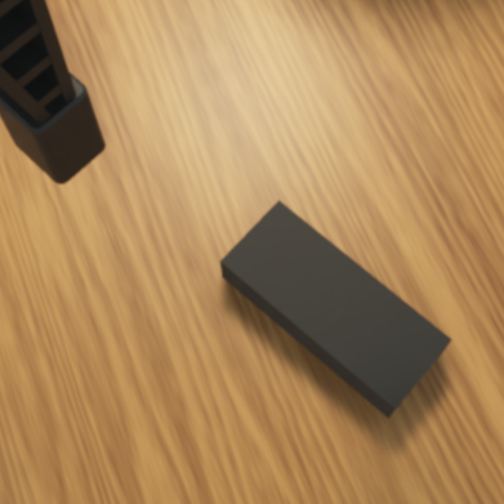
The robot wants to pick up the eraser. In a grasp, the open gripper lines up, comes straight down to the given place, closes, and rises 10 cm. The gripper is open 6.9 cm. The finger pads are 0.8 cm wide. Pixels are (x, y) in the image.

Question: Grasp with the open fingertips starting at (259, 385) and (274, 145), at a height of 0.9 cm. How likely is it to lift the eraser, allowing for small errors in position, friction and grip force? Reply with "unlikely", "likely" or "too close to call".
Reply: too close to call
